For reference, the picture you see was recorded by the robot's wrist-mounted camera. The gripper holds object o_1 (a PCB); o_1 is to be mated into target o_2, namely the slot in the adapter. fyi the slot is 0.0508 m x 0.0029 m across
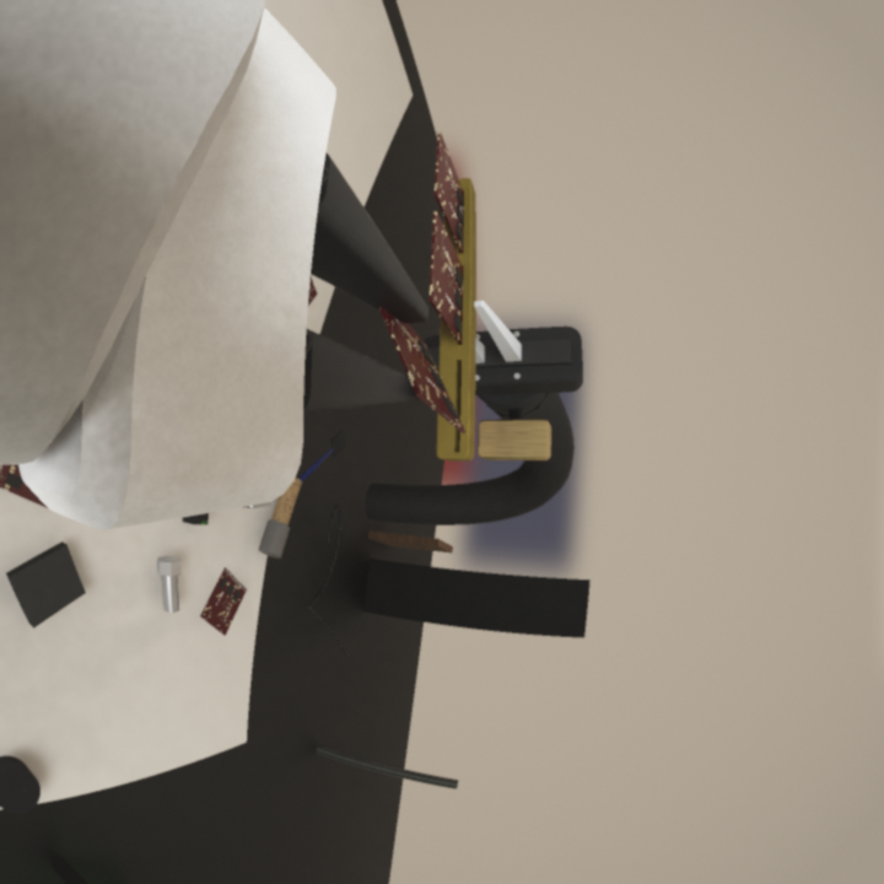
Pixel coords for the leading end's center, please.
(443, 386)

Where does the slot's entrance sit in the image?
(458, 404)

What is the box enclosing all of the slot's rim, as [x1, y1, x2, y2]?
[454, 359, 461, 452]

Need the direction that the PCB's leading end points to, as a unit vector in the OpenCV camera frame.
[0.28, 0.17, 0.95]

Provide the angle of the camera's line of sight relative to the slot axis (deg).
17°

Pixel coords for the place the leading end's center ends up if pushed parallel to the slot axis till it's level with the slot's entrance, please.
(458, 400)

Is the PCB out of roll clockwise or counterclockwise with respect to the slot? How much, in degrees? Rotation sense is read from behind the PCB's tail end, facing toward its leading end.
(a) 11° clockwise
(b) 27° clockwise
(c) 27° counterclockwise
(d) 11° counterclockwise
c

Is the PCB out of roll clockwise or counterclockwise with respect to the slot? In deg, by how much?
counterclockwise, 27°

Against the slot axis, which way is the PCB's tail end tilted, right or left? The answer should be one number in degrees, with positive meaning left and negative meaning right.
1

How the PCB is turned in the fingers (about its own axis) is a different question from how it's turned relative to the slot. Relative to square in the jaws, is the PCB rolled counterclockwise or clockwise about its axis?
counterclockwise

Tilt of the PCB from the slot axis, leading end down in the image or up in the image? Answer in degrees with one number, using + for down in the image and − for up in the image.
4

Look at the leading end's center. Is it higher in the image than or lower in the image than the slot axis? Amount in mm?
higher, 3 mm

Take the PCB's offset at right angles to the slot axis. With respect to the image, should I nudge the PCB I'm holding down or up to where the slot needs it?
down
